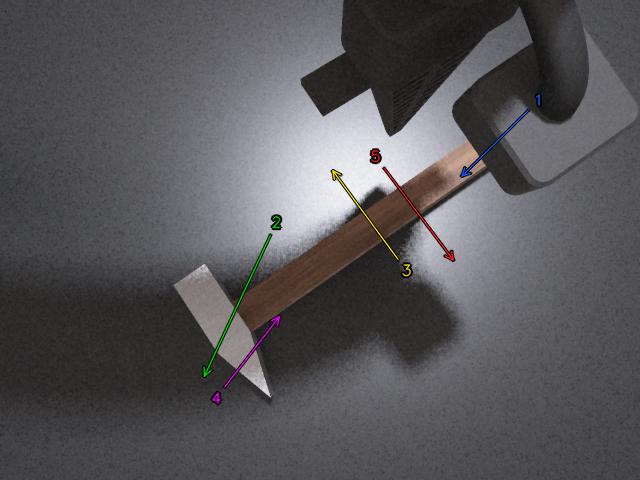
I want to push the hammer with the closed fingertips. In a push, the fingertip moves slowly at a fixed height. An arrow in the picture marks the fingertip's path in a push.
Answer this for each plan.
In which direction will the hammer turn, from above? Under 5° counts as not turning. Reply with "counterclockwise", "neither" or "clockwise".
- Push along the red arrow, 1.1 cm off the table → clockwise
